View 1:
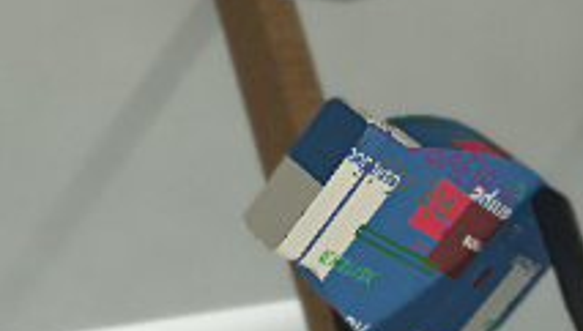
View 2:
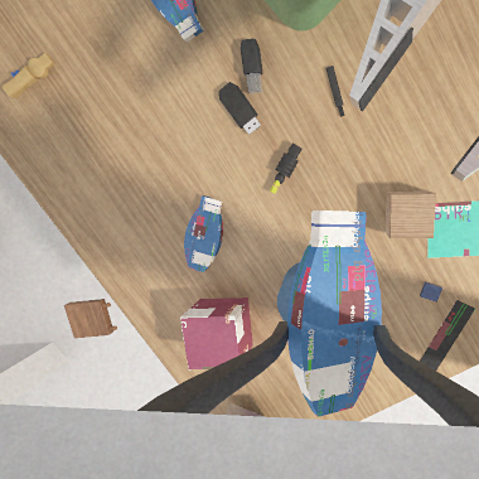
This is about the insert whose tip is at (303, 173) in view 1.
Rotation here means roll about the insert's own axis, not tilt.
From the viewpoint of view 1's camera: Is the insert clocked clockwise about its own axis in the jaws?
no
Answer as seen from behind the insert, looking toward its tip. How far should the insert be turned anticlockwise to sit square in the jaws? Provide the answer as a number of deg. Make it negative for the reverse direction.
32
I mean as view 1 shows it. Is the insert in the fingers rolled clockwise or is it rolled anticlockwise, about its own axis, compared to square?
anticlockwise
